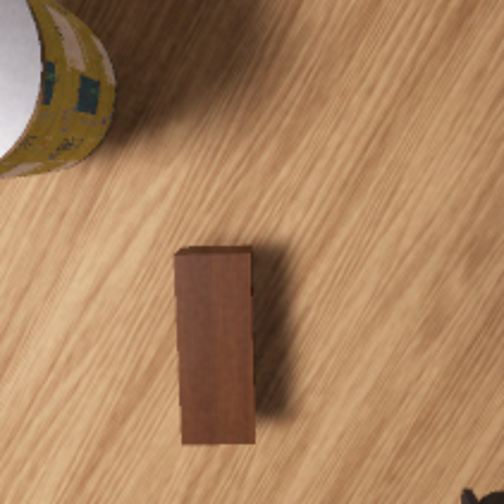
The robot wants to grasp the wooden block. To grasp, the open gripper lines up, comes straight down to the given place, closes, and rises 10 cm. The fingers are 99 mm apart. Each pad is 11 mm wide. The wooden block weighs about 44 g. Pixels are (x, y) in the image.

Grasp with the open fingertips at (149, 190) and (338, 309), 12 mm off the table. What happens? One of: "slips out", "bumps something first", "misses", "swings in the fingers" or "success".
slips out
